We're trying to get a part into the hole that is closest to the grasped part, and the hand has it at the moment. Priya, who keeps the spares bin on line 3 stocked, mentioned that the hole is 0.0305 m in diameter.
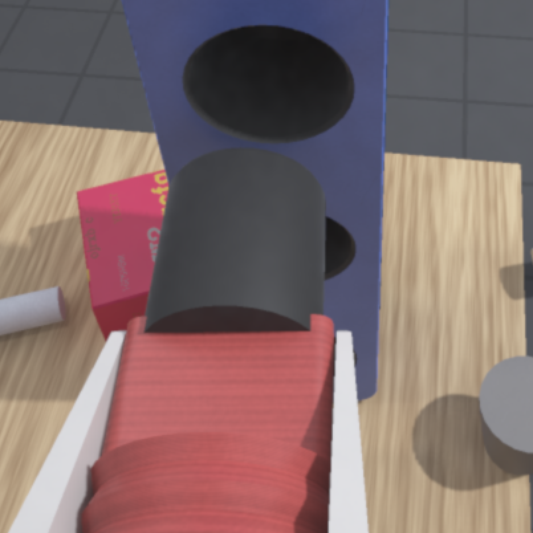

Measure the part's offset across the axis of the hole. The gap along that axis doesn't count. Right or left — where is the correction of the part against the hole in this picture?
Right
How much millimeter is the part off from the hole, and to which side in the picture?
1.9 mm to the left
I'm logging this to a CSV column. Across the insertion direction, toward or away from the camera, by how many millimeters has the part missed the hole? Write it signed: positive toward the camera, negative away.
-18.0
